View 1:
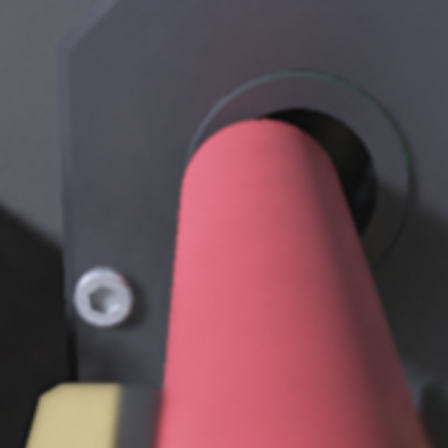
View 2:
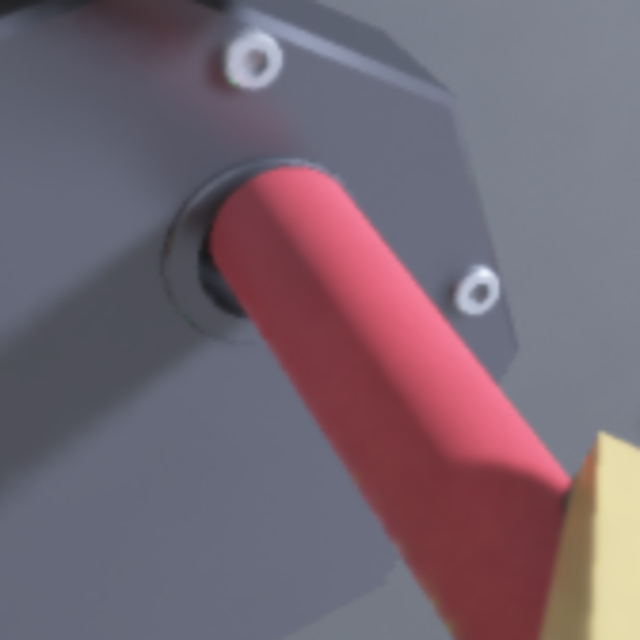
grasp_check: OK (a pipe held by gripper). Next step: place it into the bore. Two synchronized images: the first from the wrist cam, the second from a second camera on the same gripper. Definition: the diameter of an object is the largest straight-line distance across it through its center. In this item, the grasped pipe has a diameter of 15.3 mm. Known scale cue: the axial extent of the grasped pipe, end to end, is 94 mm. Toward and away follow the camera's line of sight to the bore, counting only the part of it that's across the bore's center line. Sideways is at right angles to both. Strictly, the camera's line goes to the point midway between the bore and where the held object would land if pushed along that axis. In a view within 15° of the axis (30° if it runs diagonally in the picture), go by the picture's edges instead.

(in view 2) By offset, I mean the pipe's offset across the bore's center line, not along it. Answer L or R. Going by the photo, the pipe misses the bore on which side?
R

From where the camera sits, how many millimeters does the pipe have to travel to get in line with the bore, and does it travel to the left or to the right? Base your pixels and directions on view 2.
3 mm, to the left

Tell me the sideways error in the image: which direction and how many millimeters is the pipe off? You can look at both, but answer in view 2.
Right, 3 mm

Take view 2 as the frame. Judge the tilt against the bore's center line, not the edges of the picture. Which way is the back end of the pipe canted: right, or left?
It's canted left.

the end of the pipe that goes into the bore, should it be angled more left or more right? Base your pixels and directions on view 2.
left

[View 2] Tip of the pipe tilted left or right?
Right

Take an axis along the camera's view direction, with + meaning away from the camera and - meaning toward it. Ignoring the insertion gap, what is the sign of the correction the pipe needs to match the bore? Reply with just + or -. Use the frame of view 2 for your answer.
+

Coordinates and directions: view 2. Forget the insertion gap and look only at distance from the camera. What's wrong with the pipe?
Too close to the camera.

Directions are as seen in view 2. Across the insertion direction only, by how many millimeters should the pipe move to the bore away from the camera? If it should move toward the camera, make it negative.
+2 mm
